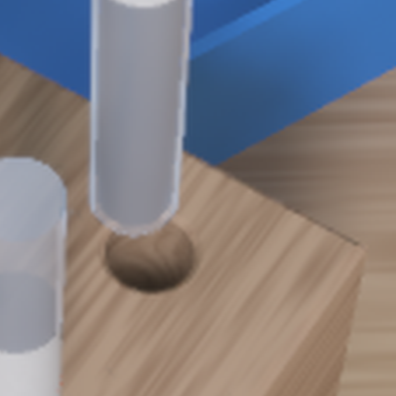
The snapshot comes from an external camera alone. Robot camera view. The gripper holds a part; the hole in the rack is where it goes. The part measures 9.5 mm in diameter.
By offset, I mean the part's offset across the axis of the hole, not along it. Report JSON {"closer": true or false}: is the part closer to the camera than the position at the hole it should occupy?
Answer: {"closer": true}

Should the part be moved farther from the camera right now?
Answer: Yes

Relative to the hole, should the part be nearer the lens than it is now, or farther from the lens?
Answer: Farther

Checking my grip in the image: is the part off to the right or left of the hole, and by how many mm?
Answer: Left, 2.2 mm

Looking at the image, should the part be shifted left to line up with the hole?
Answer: No
